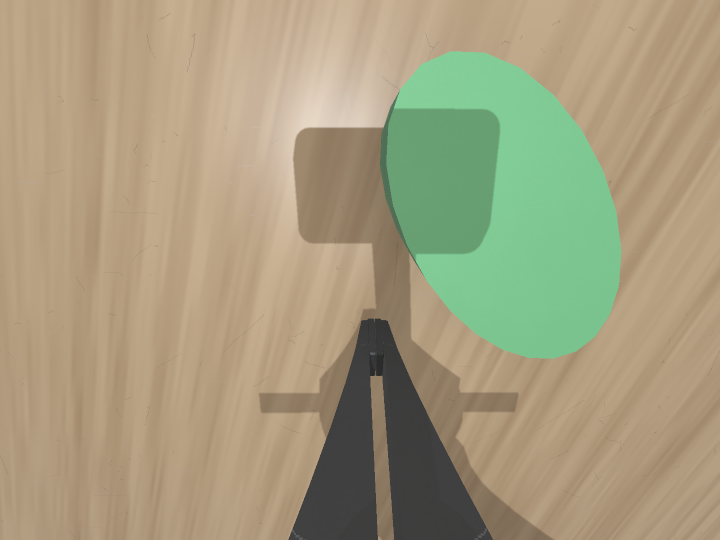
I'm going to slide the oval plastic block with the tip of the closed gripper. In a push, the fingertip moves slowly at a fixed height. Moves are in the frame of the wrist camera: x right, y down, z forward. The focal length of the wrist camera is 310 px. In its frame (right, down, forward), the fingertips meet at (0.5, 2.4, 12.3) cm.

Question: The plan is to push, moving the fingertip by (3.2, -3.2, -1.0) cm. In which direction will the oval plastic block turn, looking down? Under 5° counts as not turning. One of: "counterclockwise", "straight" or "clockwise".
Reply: straight

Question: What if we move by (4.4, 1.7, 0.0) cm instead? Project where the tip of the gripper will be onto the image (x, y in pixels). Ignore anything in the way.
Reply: (483, 371)

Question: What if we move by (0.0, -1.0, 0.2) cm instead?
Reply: (373, 302)
